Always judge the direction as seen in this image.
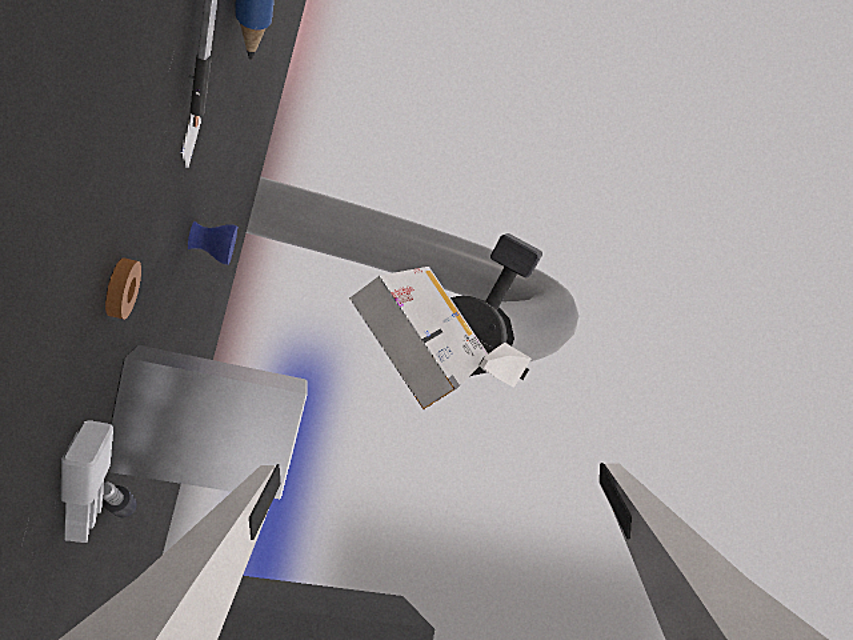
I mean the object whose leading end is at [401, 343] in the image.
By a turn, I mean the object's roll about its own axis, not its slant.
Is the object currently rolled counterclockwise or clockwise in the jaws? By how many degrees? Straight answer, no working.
Clockwise, 26 degrees

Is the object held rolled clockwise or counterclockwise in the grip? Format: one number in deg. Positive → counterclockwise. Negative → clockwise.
-26
